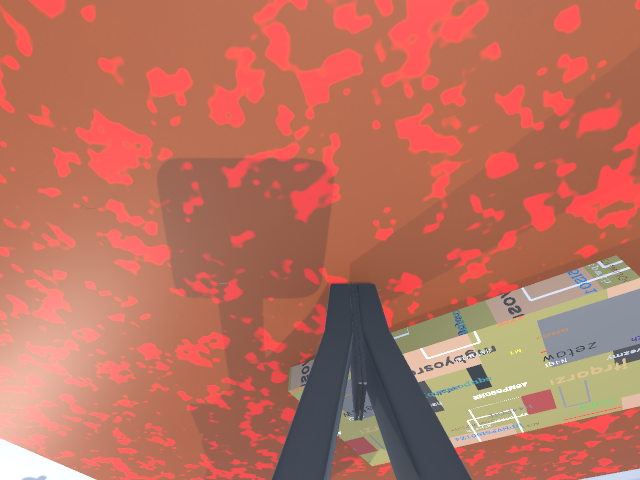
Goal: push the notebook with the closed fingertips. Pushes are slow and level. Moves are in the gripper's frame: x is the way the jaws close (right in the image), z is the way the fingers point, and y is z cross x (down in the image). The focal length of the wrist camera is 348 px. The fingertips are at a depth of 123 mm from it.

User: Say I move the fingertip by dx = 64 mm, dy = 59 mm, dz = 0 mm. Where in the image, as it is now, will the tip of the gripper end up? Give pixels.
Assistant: [486, 395]

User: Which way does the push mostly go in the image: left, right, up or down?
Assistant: right

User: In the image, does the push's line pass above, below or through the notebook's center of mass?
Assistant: Through it

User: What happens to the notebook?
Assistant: It slides along with almost no turn.
